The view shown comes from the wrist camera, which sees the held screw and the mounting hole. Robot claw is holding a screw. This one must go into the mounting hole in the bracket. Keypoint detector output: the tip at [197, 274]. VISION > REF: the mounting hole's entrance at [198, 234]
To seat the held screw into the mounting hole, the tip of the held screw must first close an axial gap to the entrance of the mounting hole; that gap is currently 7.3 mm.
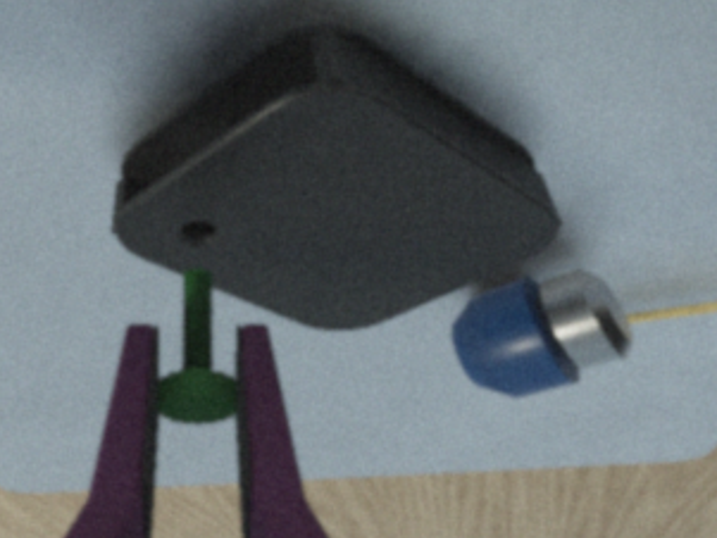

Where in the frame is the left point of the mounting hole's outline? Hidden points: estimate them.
[180, 234]
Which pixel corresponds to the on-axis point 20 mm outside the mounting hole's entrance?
[198, 351]
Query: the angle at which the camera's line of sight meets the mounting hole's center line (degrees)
60°
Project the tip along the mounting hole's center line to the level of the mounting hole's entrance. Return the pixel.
[198, 235]
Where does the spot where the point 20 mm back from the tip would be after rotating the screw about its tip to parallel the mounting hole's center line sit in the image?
[197, 402]
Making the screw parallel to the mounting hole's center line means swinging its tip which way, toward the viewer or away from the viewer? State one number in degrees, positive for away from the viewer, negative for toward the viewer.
0
